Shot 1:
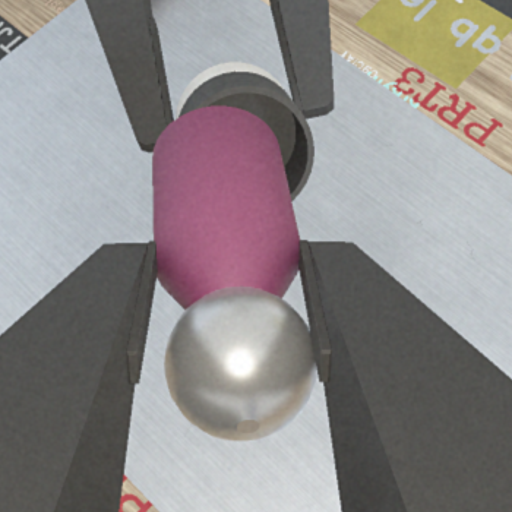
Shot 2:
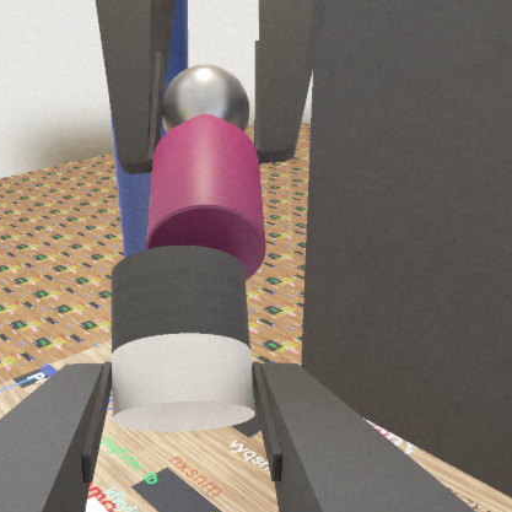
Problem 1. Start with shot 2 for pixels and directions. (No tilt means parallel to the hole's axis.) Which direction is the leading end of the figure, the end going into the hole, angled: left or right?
left
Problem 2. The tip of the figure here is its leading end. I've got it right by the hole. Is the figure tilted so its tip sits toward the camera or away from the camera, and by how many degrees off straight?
Tip toward the camera, 20°
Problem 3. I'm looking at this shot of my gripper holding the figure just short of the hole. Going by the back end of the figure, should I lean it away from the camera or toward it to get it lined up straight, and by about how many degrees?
Toward the camera, 20°
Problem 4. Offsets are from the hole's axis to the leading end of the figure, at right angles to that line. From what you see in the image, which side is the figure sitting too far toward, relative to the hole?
The right
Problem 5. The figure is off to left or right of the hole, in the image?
Right
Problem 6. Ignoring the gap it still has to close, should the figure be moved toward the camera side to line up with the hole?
No
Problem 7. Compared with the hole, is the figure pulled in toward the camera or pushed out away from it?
Pulled in
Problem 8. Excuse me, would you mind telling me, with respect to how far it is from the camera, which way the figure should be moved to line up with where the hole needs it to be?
Farther from the camera
